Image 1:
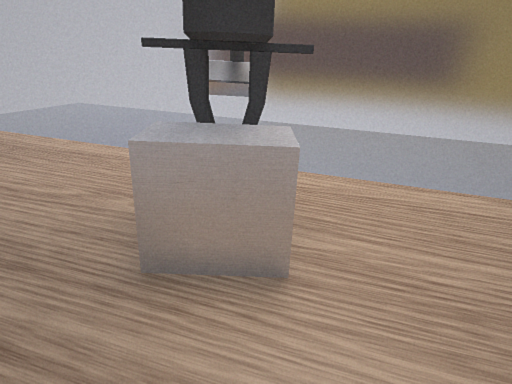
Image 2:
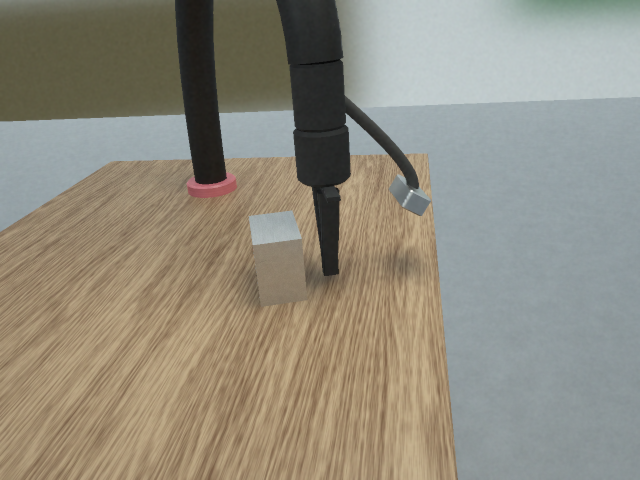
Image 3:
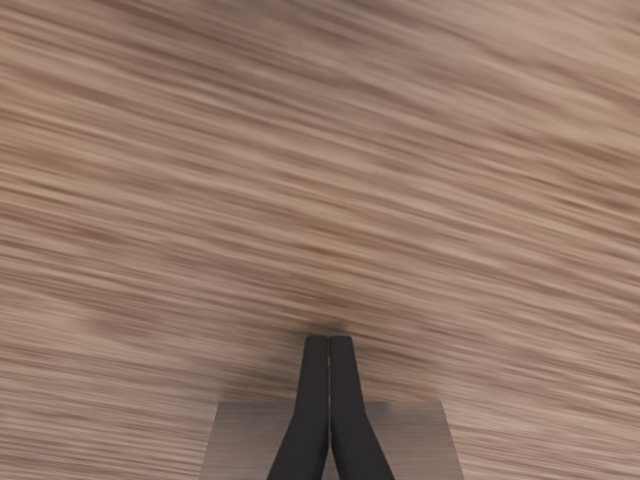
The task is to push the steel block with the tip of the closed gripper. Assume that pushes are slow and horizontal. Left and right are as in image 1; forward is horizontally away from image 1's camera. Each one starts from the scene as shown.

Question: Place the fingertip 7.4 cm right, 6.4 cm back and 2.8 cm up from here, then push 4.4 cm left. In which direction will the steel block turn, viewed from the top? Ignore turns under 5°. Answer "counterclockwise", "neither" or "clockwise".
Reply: neither

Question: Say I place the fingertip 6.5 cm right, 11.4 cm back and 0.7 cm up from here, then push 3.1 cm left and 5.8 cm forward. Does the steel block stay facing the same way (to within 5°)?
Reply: No.

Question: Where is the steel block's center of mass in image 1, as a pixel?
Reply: (219, 195)

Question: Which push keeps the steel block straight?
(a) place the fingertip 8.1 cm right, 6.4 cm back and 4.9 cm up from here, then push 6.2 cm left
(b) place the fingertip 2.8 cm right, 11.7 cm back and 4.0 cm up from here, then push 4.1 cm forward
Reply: (a)

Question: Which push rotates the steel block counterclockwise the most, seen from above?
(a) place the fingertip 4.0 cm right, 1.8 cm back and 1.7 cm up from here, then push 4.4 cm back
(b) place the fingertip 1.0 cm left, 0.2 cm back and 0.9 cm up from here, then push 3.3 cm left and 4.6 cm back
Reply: (b)
